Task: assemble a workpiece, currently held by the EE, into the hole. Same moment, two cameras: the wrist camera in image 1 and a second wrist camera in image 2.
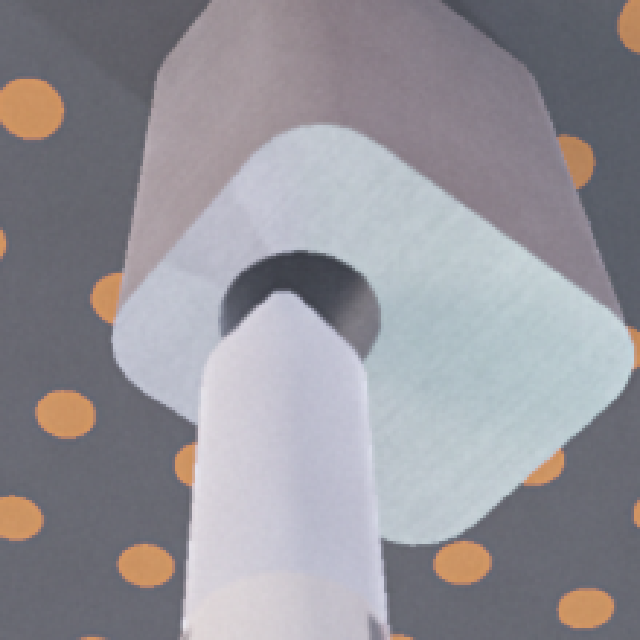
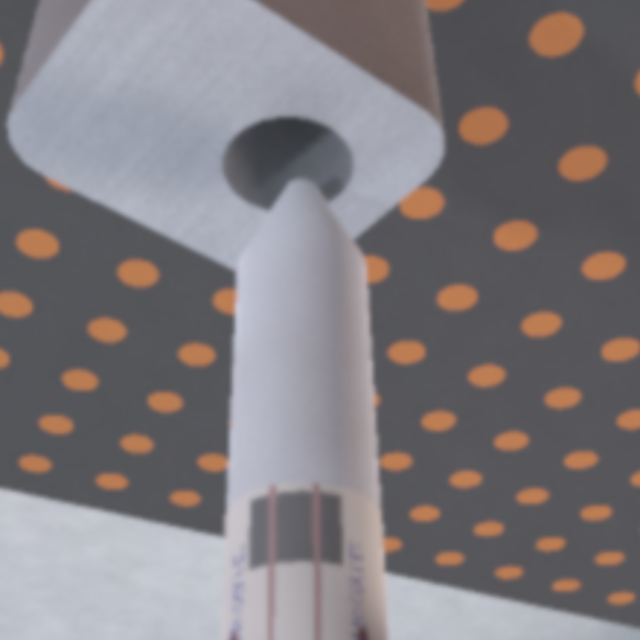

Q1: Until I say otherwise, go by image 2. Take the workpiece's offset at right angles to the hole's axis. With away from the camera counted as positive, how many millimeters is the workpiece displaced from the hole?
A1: 2 mm
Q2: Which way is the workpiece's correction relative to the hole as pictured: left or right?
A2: Left
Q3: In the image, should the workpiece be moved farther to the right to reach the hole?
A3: No
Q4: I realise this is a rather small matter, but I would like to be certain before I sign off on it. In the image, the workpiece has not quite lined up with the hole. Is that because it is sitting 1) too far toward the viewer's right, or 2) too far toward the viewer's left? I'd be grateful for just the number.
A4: 1
